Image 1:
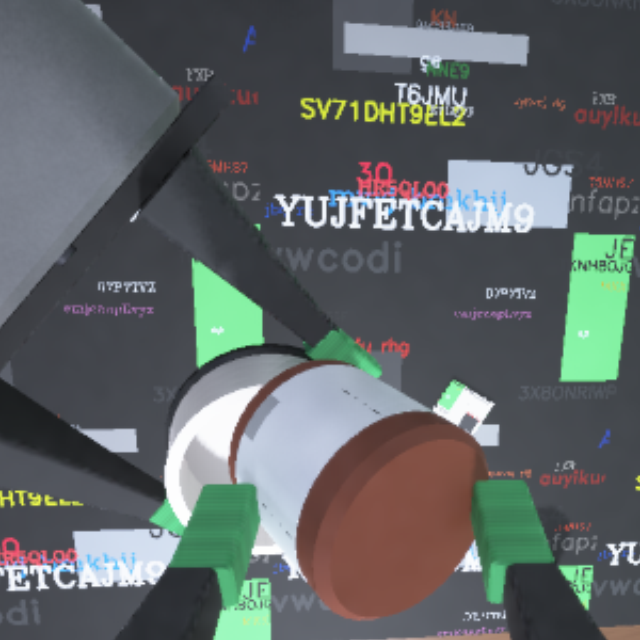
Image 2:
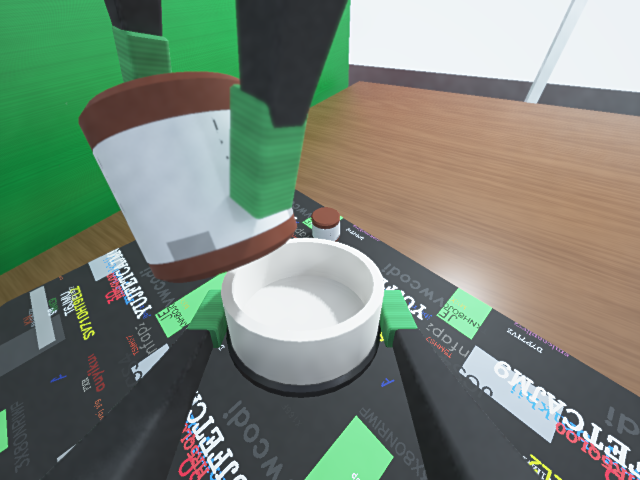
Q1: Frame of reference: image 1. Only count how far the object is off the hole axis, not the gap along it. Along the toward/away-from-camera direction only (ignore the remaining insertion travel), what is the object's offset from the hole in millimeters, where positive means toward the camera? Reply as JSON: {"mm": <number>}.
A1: {"mm": 19}
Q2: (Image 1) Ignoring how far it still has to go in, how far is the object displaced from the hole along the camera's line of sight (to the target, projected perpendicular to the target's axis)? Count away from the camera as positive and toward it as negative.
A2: -19 mm
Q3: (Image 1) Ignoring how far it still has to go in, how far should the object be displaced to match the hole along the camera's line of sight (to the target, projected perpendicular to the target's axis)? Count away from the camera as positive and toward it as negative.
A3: +19 mm
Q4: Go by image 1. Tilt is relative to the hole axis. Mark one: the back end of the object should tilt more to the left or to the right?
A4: left
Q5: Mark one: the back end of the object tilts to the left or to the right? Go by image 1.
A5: right
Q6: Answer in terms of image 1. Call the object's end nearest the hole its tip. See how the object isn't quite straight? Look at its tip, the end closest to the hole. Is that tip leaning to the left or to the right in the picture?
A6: Left
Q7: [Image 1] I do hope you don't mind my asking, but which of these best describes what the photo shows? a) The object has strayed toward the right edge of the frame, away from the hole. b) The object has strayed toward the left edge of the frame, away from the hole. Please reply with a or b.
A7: a
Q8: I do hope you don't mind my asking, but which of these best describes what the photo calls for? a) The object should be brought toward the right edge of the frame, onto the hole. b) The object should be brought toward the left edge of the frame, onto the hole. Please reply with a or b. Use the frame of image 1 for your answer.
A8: b
